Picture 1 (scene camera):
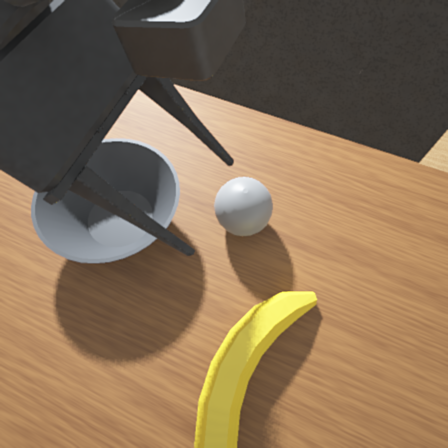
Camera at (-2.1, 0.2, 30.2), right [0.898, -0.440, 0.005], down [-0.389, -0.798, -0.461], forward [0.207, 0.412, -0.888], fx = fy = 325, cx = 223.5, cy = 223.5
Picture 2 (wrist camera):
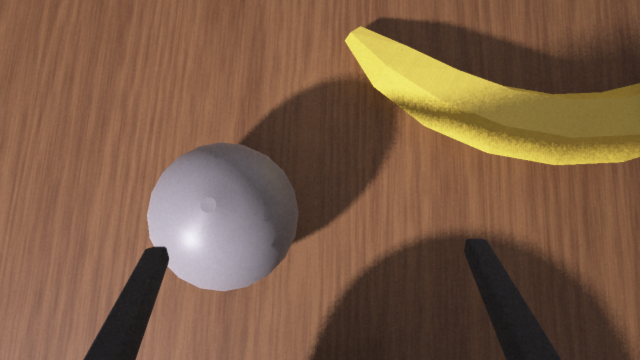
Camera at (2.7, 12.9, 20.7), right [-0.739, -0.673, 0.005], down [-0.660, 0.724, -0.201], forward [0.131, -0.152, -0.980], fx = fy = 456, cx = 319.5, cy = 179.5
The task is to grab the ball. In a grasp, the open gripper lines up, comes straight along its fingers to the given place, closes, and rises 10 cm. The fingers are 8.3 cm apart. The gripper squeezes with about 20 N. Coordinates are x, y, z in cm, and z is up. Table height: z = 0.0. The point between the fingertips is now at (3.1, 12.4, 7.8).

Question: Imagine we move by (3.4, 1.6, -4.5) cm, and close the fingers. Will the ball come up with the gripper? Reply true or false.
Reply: true

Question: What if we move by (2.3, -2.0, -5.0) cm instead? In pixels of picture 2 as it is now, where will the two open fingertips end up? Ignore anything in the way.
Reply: (205, 181) and (412, 176)
